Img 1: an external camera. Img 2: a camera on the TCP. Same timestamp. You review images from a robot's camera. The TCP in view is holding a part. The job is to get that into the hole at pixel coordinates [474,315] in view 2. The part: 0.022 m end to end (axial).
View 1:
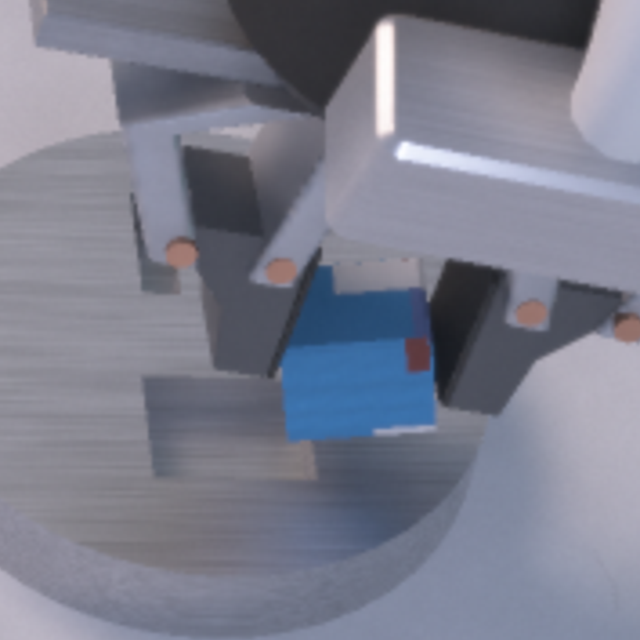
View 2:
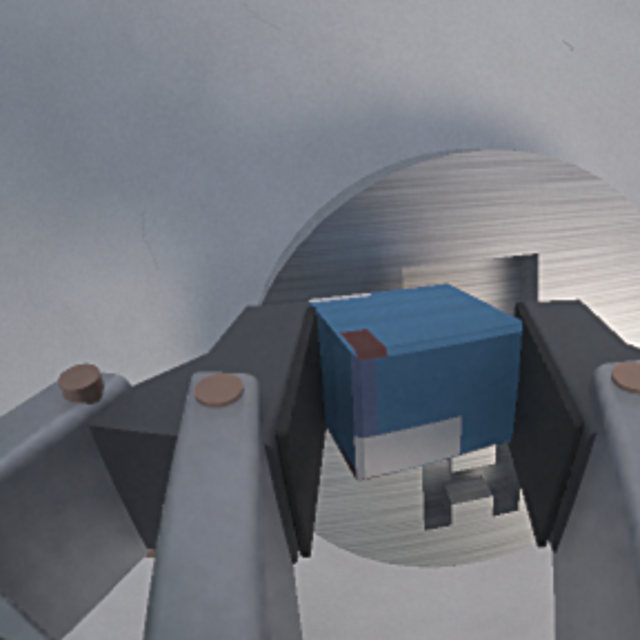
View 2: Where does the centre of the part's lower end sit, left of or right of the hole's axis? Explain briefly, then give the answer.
Leading end at (380, 343), hole at (474, 315)
Gap along the axis ≈ 9.2 mm
Pushed straight in, it lands at (372, 323)
Its miss has a component of 102.6 px left
Scale that way ≈ 5.58 px/mm
Offset = 102.6 / 5.58 = 18.4 mm
So: Left
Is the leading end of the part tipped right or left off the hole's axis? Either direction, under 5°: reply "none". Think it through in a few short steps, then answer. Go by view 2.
Leading end at (380, 343)
20 mm back along its center line: (439, 399)
If it were straight, that would be at (406, 405)
The difference has a component of 34.3 px right
At about 8.17 px/mm, that's 34.3 / 8.17 = 4.2 mm
Its tail end leans asin(4.2 / 20) = 12° that way, so its leading end points left
So: Left
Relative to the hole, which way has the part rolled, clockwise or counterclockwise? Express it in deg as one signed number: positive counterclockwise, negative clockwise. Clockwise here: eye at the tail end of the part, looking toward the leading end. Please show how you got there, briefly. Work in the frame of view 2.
Across its leading end, its midline runs from (315, 352) to (440, 333)
Matched to the hole, that would run from (316, 356) to (440, 330)
So it's rolled about 3° clockwise
So: -3
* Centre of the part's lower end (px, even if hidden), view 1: (357, 396)
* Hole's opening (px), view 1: (228, 427)
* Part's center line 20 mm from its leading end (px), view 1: (352, 310)
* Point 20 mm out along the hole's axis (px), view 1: (248, 343)
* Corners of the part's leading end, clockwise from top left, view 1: (286, 362), (421, 352), (430, 430), (292, 440)
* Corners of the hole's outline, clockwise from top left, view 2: (402, 267), (538, 253), (536, 355), (408, 376)
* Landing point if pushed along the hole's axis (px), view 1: (347, 434)
